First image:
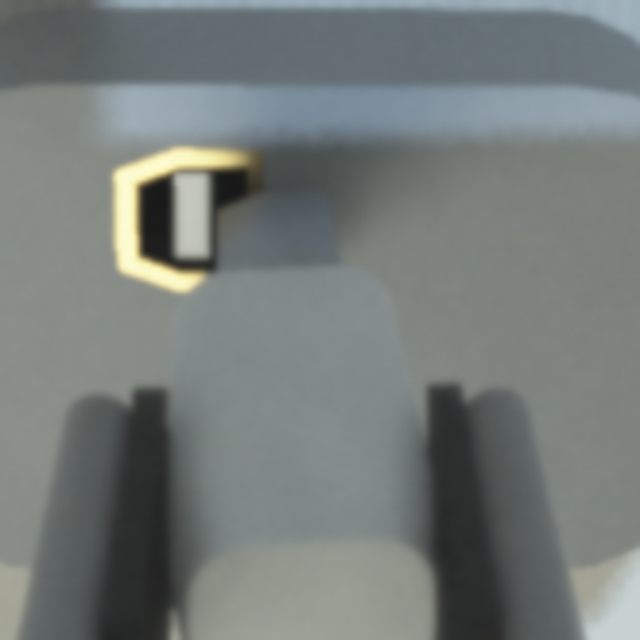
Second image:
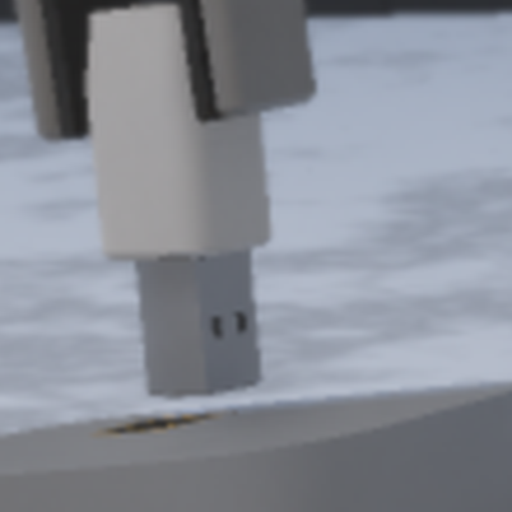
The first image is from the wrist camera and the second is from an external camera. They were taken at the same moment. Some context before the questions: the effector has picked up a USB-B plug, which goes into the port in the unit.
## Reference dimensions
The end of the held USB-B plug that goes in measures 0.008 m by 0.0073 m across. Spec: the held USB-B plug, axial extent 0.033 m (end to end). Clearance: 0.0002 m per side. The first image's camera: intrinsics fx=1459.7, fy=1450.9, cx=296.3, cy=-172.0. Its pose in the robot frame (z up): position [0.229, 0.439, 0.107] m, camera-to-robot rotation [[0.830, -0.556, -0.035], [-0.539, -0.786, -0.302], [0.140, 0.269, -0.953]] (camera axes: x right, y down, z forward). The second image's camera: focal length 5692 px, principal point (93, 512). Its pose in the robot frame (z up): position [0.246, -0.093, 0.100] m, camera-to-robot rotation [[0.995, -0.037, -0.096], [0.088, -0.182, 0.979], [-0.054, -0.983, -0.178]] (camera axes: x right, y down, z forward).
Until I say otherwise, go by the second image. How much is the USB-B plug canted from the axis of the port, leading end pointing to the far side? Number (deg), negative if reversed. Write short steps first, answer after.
If it were straight, the USB-B plug would be seen about 86° from end-on
It's seen about 84° from end-on
Its tail end leans 86 - 84 = 2° to the near side, so its leading end points to the far side
So: 2
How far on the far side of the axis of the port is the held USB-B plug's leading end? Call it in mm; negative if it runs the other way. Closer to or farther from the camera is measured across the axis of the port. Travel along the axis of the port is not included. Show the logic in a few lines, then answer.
The second image: leading end at (201, 391), port at (158, 424)
The first image: leading end at (272, 245), port at (191, 220)
Let g be the gap along the axis, d the offset away from the second image's camera, and s the offset to the right in the second image
s ≈ 4.1 mm
In the second image it looks 2.2 mm out along the axis: 1.0 g + 0.08 d = 2.2
In the first image it looks 5.5 mm across the axis (right is positive): -0.71 d + 0.7 s = 5.5
Solving: g = 2.5 mm, d = -3.7 mm
So: -3.7
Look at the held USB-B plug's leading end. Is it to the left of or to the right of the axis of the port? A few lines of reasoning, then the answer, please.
Leading end at (201, 391), port at (158, 424)
Gap along the axis ≈ 2.5 mm
Pushed straight in, it lands at (205, 420)
Its miss has a component of 47.6 px right
Scale that way ≈ 11.58 px/mm
Offset = 47.6 / 11.58 = 4.1 mm
So: Right
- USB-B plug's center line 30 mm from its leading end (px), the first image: (306, 585)
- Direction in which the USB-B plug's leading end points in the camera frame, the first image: [-0.07, -0.25, 0.97]
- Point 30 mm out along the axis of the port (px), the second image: (104, 81)
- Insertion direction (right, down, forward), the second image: [0.16, 0.98, 0.09]
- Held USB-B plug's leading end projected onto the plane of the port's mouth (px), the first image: (272, 224)
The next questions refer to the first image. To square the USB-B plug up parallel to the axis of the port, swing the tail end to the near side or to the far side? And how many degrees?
Far side, 1 degree
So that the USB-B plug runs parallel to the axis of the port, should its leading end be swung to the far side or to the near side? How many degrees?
Near side, 1 degree
